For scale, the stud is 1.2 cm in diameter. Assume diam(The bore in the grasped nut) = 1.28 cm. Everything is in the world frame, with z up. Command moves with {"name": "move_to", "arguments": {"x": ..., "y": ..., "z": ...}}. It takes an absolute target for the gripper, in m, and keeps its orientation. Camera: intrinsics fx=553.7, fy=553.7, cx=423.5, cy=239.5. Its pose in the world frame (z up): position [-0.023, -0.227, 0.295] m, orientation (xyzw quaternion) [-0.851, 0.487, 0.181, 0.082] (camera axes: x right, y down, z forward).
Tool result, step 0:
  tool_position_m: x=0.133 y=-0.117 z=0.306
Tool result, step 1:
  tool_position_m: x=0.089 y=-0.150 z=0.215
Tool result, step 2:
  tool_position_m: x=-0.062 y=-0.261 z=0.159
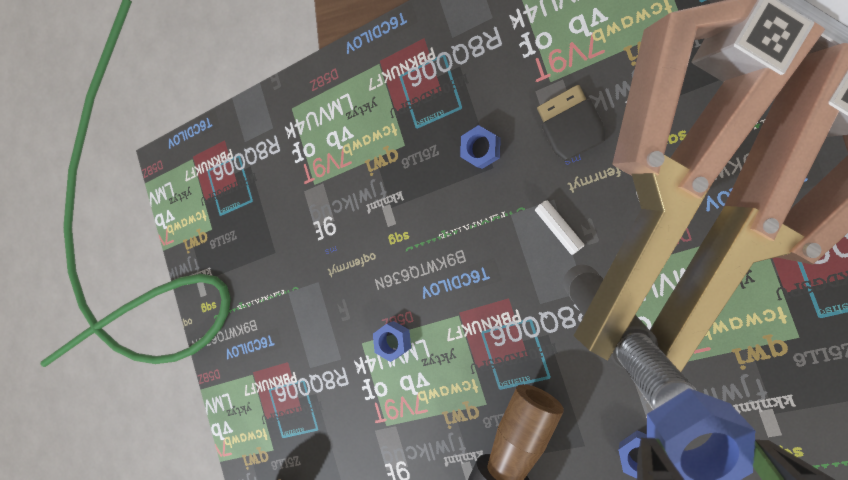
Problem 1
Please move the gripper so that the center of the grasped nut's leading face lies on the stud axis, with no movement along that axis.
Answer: {"name": "move_to", "arguments": {"x": -0.061, "y": -0.263, "z": 0.158}}
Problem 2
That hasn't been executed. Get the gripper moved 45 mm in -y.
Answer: {"name": "move_to", "arguments": {"x": -0.062, "y": -0.306, "z": 0.159}}
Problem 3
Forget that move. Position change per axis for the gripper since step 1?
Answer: x=-0.151 y=-0.111 z=-0.056
